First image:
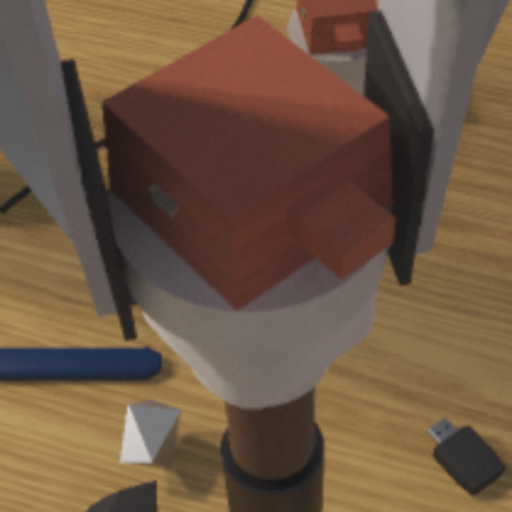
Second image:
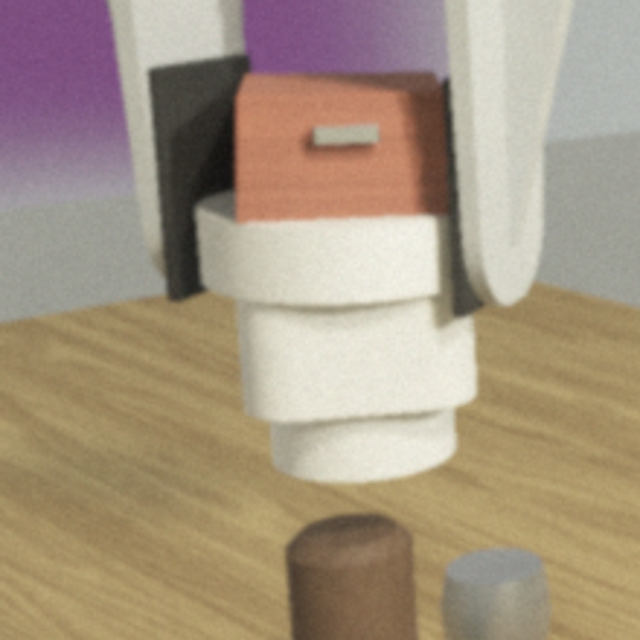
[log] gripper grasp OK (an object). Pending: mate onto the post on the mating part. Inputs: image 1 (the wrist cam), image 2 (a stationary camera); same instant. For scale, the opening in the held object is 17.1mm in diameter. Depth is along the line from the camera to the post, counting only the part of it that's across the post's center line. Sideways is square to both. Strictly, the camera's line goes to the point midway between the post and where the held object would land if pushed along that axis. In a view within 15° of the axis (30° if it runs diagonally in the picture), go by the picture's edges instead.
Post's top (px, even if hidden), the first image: x=267, y=359
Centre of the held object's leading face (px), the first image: x=261, y=344
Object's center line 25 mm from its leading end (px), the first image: x=254, y=247
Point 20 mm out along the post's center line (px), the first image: x=263, y=290
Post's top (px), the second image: x=348, y=530
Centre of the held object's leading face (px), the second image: x=365, y=454
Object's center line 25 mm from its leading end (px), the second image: x=354, y=276
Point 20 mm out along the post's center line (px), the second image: x=339, y=390
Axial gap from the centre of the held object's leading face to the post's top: 10.0 mm
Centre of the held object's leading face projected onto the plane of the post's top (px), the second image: x=370, y=522
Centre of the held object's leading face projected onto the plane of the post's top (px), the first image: x=263, y=377
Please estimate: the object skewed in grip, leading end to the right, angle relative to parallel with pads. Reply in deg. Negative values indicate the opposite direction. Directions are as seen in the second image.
0
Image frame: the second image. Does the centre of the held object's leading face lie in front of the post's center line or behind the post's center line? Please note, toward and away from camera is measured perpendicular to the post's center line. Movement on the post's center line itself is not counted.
Behind
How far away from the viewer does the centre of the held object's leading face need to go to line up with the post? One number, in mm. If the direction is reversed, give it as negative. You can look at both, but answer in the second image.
-2.2
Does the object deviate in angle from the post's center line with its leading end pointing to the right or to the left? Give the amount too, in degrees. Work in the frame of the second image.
0°
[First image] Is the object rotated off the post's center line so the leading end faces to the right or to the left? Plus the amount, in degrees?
0°
